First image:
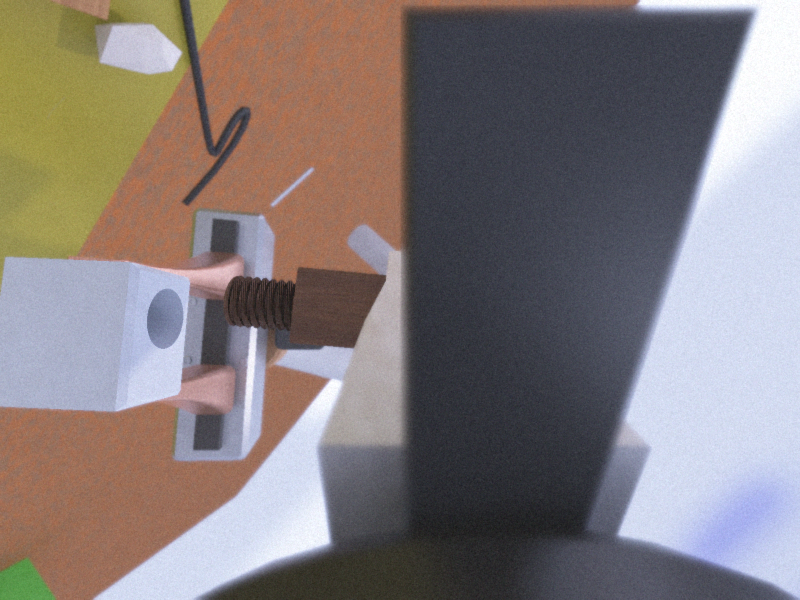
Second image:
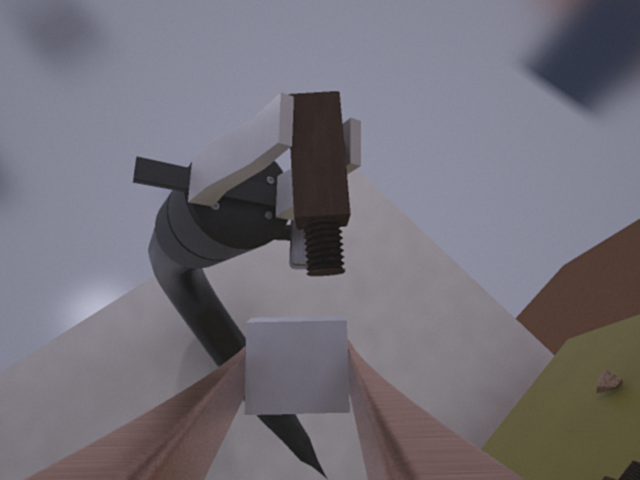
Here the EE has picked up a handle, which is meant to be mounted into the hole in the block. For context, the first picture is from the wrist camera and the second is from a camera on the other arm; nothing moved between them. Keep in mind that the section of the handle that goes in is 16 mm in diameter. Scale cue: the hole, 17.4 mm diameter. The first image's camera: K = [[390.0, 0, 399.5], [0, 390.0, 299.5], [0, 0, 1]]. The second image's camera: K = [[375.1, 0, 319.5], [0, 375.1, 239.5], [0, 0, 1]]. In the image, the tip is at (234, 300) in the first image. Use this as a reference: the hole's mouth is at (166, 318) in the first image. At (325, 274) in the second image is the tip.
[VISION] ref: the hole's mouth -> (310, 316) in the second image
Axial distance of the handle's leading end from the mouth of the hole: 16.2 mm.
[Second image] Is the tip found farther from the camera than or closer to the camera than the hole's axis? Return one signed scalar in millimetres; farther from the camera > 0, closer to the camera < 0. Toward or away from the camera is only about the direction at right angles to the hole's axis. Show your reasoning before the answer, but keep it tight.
The second image: tip at (325, 274), hole at (310, 316)
The first image: tip at (234, 300), hole at (166, 318)
Let g be the gap along the axis, d the offset away from the second image's camera, and s the offset to the right in the second image
s ≈ 6.4 mm
In the second image it looks 16.3 mm out along the axis: 1.0 g = 16.3
In the first image it looks 17.4 mm out along the axis: 0.86 g - 0.51 d + 0.01 s = 17.4
Solving: g = 16.3 mm, d = -6.5 mm
Answer: -6.5
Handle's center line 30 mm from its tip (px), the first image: (331, 309)
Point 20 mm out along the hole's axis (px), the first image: (235, 321)
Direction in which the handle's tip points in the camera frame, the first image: [-1.00, -0.09, 0.00]
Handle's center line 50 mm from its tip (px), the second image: (317, 155)
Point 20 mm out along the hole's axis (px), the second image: (309, 267)
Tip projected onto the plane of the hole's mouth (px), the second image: (327, 316)
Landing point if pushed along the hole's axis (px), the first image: (181, 298)
